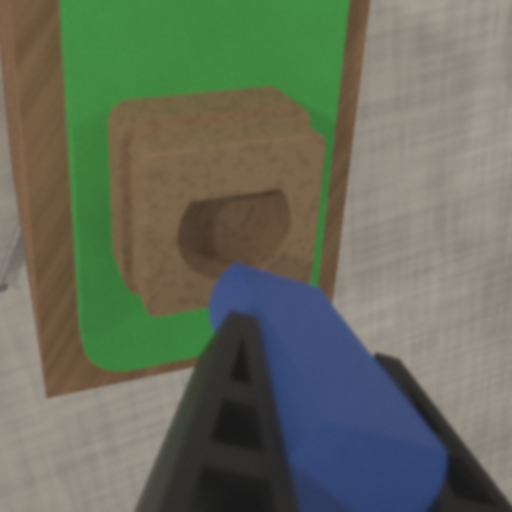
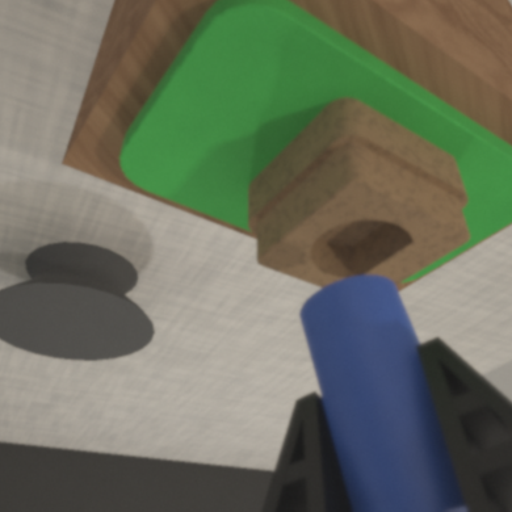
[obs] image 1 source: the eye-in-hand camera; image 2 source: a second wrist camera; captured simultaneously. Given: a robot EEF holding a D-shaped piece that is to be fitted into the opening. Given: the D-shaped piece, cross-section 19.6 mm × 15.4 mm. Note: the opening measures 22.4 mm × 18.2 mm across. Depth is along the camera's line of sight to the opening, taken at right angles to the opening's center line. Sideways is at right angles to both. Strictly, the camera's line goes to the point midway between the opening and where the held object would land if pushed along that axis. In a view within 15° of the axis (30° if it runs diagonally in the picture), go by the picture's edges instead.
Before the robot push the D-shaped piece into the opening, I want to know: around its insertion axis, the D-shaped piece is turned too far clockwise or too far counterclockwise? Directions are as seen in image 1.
Too far clockwise
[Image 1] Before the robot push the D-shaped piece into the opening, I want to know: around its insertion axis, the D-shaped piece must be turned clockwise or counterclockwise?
Counterclockwise
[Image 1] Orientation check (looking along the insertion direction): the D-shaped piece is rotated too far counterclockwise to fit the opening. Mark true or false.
False
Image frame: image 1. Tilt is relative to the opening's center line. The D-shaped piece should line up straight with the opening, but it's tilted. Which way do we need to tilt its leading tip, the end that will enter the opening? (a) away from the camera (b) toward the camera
b
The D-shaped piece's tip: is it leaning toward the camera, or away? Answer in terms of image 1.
away
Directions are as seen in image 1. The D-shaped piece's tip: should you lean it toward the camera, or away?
toward
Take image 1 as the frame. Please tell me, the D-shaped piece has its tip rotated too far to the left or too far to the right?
Too far to the right.
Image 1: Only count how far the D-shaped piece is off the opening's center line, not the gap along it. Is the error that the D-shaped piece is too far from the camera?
Yes
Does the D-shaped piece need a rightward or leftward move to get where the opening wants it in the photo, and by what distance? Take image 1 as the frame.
Rightward, 3.3 mm
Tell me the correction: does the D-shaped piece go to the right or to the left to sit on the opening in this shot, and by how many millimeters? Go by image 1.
To the right, 3.3 millimeters
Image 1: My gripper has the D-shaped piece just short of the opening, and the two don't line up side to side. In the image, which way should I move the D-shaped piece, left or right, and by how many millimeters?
Right, 3.3 mm
